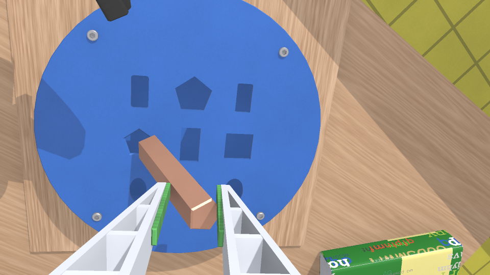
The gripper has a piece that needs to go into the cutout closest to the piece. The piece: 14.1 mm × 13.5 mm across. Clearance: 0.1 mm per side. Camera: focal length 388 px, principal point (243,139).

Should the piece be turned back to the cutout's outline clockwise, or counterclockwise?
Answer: counterclockwise
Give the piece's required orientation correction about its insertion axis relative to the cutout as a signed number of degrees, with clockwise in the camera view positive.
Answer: -15°
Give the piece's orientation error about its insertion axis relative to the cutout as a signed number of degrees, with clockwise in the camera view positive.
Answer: 15°
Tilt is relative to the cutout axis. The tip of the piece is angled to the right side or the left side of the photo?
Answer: It is angled to the left side.
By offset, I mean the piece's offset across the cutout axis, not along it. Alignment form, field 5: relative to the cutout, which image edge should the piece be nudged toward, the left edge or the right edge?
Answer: Left edge
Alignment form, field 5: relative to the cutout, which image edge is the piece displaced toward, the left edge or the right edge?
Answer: Right edge
